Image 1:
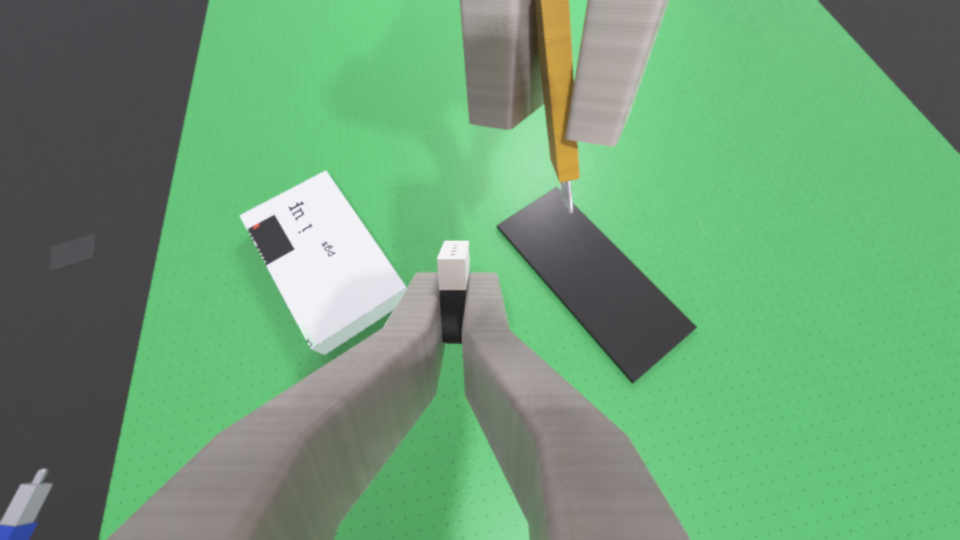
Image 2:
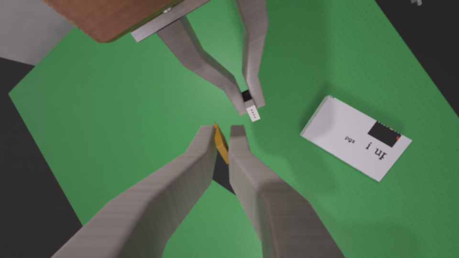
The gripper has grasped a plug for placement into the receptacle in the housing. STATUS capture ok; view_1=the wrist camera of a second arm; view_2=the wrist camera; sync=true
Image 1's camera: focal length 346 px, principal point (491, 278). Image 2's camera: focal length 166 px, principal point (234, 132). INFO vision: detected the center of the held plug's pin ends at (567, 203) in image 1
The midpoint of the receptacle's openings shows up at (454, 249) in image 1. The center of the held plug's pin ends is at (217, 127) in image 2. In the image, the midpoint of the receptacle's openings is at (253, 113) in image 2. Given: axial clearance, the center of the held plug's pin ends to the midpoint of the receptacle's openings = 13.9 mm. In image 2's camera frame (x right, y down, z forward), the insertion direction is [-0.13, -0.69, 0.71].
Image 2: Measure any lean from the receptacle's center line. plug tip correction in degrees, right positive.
8
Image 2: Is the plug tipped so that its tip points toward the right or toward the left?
Its tip points toward the left.
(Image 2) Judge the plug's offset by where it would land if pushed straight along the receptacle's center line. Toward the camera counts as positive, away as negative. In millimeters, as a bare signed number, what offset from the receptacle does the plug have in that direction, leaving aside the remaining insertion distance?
6.9
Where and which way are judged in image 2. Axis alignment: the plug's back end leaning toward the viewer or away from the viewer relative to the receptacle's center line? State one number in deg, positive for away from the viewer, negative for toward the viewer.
-18
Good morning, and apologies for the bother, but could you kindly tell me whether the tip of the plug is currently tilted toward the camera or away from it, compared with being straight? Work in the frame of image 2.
Away
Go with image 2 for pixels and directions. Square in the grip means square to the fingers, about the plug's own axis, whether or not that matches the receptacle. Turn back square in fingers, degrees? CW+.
+24°
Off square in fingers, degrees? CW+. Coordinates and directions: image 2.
-24°
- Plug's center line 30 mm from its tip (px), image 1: (550, 17)
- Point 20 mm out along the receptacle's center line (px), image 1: (450, 164)
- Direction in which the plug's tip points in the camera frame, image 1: [0.21, 0.77, 0.60]
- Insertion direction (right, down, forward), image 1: [0.00, 0.92, 0.39]
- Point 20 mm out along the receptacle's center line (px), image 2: (259, 132)
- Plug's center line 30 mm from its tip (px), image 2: (223, 150)
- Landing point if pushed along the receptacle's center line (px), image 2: (216, 114)
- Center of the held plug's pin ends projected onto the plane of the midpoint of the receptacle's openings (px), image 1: (561, 268)
